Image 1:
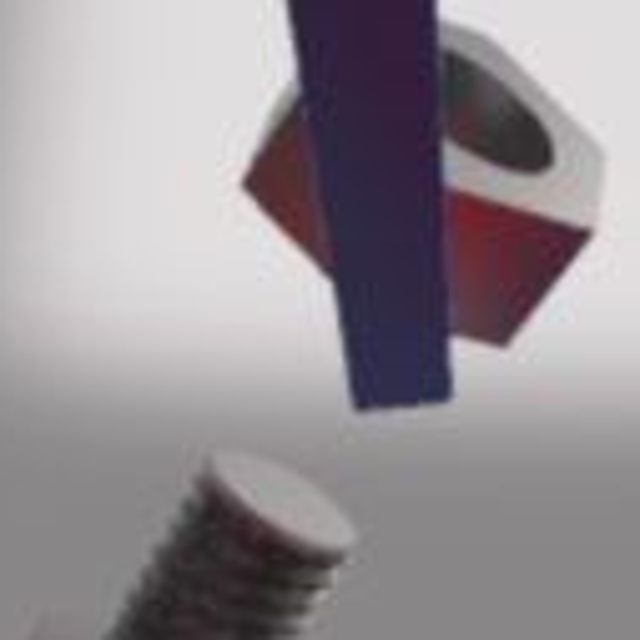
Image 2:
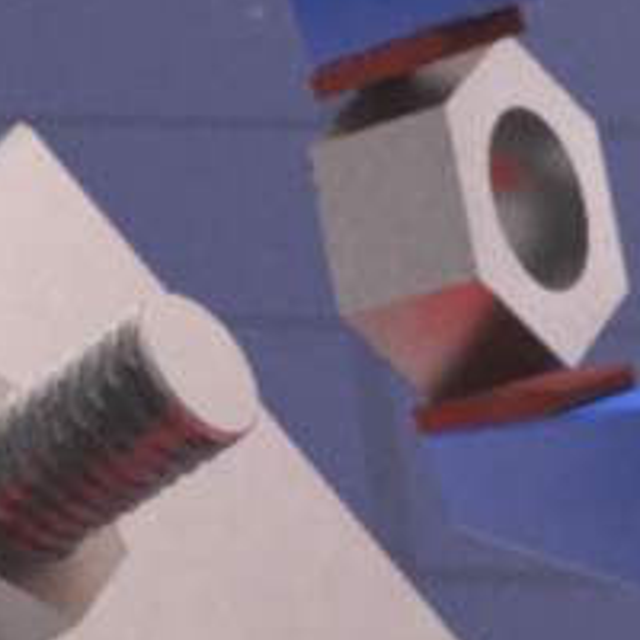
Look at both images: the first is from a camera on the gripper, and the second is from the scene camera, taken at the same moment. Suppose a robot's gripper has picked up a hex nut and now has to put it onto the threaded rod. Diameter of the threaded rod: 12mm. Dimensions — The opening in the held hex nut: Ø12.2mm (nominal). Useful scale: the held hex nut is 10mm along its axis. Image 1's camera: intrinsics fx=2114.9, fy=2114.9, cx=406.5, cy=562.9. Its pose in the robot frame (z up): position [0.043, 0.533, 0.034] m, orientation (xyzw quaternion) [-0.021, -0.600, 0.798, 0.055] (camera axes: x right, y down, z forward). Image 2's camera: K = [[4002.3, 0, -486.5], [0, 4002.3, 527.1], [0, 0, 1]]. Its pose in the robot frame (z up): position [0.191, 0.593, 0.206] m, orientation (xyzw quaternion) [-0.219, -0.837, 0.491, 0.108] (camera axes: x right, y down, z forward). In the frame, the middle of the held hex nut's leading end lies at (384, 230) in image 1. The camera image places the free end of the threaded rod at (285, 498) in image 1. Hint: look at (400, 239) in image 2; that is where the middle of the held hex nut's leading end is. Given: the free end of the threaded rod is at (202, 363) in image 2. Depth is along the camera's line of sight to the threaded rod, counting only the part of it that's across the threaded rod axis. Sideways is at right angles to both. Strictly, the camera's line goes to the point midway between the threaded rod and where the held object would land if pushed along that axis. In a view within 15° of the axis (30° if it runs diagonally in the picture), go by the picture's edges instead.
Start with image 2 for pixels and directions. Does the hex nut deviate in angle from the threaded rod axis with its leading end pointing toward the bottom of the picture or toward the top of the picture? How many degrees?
Up, 16°
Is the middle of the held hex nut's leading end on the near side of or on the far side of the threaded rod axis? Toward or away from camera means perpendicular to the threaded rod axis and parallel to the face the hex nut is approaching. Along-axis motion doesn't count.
Near side
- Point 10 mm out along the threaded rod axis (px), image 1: (359, 374)
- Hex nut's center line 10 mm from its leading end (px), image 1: (469, 108)
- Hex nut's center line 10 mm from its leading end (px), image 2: (536, 199)
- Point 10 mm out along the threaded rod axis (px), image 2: (311, 290)
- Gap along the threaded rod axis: 19 mm
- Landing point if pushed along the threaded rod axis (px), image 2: (181, 385)
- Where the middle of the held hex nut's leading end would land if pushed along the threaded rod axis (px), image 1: (235, 481)
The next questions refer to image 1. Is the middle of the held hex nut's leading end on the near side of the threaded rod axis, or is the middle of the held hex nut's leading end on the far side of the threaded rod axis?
Near side
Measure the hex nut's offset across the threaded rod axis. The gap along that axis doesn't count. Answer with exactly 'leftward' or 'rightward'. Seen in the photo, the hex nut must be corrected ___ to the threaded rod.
rightward
